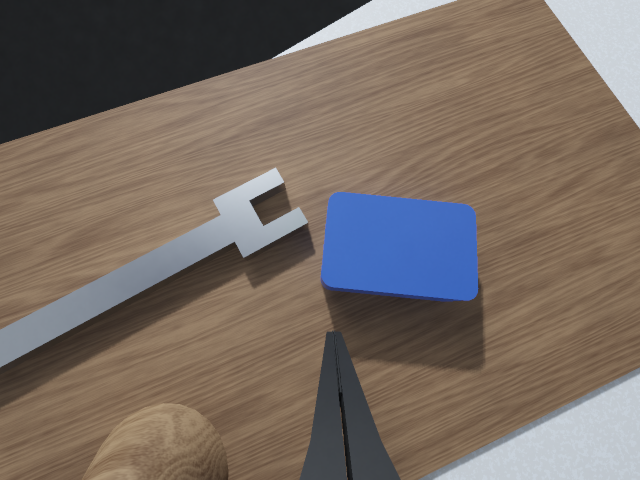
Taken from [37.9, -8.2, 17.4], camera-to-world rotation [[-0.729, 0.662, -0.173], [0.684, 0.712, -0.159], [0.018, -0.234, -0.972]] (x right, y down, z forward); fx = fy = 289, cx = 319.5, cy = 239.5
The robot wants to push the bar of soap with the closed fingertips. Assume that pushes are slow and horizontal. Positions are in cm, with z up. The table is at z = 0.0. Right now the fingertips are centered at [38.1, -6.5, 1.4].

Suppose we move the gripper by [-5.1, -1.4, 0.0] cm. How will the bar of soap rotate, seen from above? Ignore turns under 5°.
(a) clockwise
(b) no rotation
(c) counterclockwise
a

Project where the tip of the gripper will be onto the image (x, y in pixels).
[381, 252]
